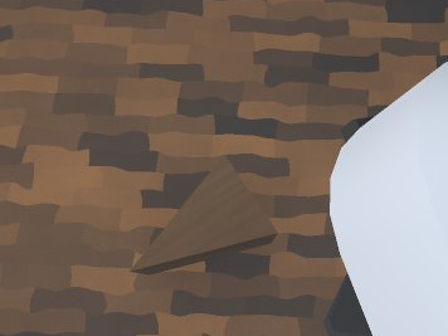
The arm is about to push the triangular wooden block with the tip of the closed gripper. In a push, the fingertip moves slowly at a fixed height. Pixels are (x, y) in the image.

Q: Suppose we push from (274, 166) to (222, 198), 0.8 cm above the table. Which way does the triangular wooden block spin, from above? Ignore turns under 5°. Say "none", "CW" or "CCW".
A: CCW
